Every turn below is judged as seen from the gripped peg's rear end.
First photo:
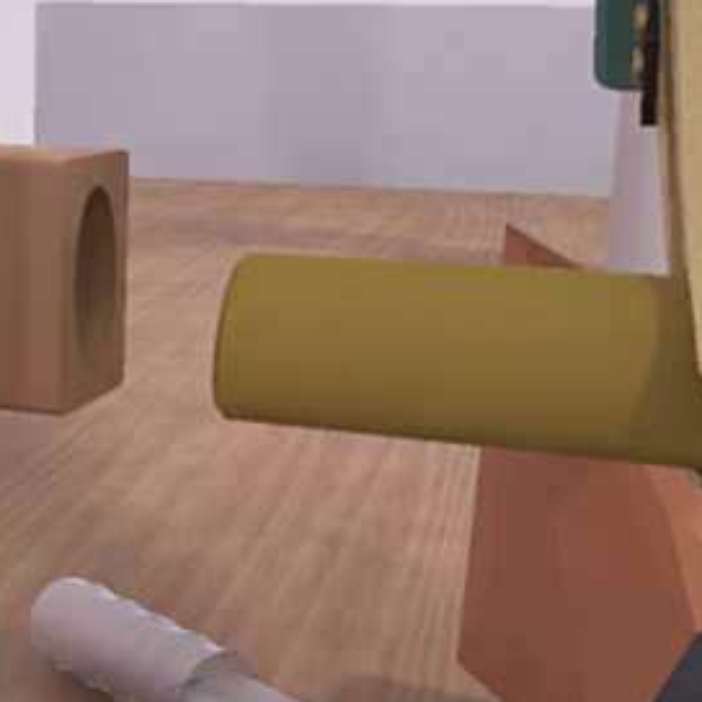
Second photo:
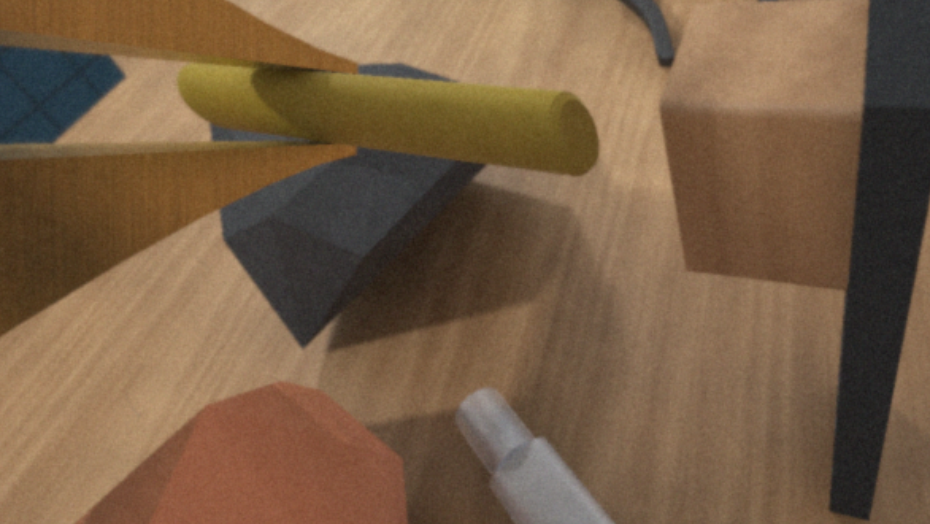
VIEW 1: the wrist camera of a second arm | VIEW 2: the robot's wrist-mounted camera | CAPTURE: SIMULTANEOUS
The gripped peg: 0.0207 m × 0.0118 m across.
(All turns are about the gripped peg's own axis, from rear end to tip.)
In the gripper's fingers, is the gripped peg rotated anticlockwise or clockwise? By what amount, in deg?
anticlockwise, 25°
